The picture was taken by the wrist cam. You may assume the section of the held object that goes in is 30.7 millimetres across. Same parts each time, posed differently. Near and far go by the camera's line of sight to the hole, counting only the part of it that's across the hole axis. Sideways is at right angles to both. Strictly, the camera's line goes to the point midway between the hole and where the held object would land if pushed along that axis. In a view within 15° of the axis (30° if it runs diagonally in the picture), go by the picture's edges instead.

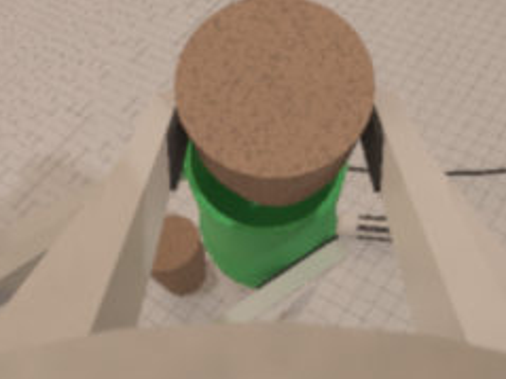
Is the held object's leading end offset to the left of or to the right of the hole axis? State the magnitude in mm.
right, 2.0 mm

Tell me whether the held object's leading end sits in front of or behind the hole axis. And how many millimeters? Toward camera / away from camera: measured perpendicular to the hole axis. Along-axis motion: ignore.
behind, 0.9 mm
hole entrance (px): (265, 153)
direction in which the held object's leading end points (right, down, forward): [0.08, 0.39, 0.92]

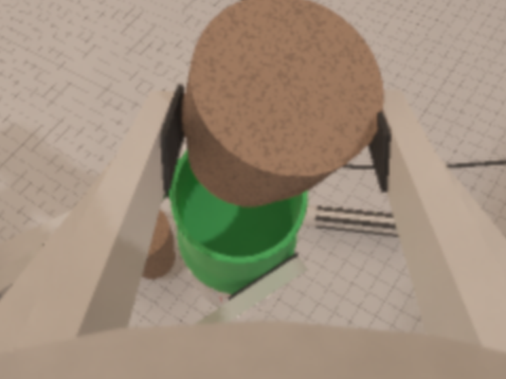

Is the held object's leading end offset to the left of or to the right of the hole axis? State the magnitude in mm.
right, 1.1 mm

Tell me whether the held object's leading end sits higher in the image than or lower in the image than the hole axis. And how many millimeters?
higher, 2.4 mm
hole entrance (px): (238, 192)
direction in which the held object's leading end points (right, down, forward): [-0.18, 0.40, 0.90]

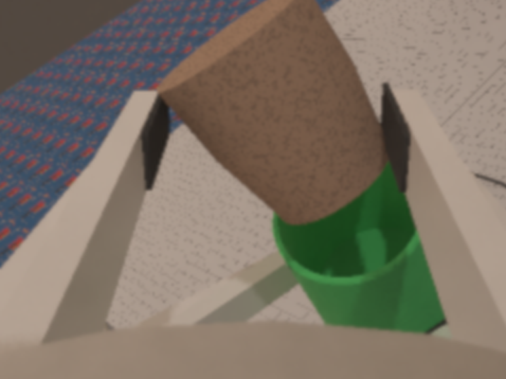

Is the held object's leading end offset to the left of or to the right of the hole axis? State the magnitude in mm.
right, 0.3 mm

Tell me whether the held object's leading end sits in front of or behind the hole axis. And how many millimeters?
in front, 6.7 mm
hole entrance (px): (346, 210)
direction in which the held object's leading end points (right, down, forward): [0.59, 0.79, 0.18]

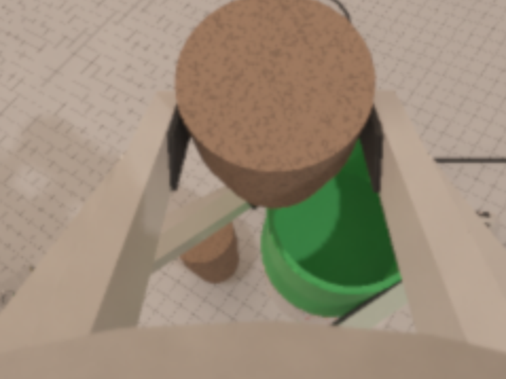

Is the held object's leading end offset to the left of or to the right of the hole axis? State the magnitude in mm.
left, 14.9 mm

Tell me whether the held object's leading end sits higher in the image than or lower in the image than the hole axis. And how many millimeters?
higher, 11.2 mm
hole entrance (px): (349, 208)
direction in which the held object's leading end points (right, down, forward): [0.07, 0.43, 0.90]

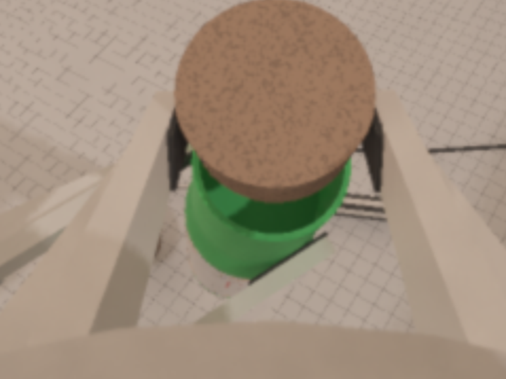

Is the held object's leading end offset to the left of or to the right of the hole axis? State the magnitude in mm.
left, 0.9 mm

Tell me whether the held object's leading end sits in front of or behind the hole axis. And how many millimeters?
behind, 2.2 mm
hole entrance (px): (272, 160)
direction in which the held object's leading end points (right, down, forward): [0.07, 0.33, 0.94]

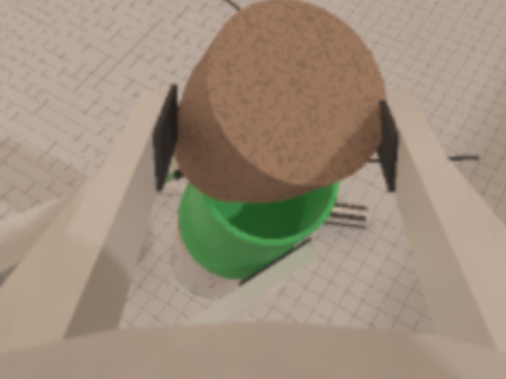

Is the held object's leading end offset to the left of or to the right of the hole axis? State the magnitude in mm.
left, 11.1 mm
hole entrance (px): (270, 173)
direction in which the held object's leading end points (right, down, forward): [-0.34, 0.33, 0.88]

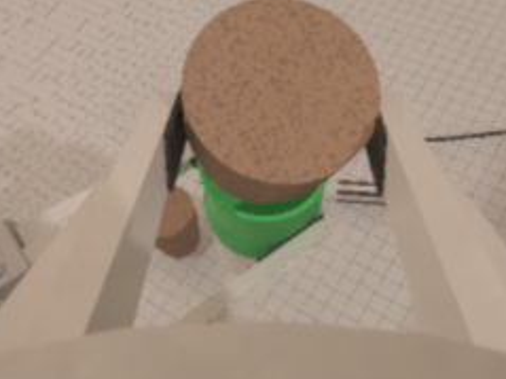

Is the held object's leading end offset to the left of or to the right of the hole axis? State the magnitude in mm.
left, 1.9 mm

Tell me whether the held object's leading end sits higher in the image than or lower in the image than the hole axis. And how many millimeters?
lower, 6.1 mm
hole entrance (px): (264, 154)
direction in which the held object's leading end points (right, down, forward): [-0.07, 0.35, 0.93]

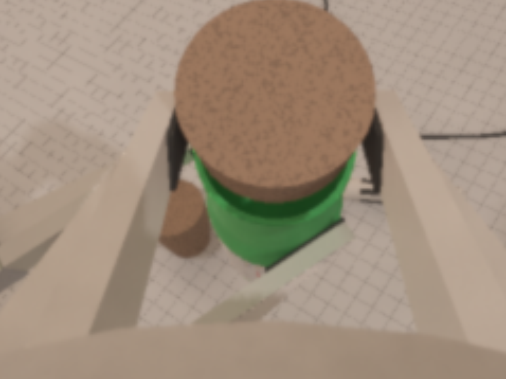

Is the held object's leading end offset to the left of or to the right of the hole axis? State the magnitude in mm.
0.0 mm

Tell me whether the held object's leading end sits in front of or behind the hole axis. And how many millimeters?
0.0 mm
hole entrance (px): (274, 144)
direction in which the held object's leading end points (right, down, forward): [0.07, 0.33, 0.94]
